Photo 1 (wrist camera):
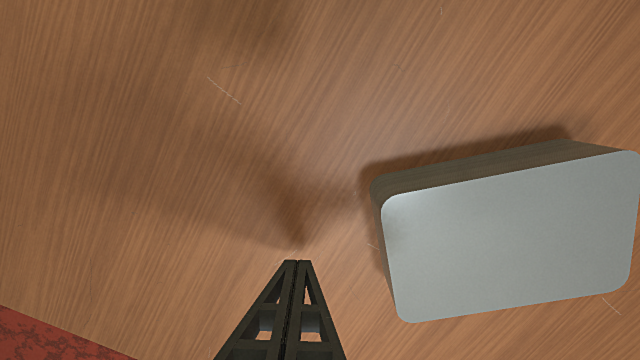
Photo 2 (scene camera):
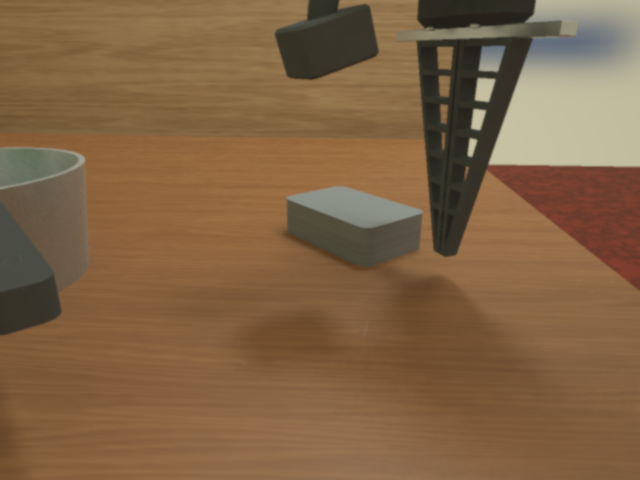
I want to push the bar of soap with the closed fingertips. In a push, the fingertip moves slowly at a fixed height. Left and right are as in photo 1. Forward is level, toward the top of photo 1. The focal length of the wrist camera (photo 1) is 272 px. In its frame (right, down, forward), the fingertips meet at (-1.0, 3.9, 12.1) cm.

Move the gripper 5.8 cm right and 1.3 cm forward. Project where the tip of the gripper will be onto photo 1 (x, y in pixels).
(432, 242)

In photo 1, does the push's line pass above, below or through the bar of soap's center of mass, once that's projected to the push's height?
Through it

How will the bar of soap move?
It slides along with almost no turn.

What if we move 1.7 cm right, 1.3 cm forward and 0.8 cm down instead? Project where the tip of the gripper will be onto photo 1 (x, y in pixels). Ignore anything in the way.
(335, 233)

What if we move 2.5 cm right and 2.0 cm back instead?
(353, 304)

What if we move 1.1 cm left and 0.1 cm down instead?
(273, 266)
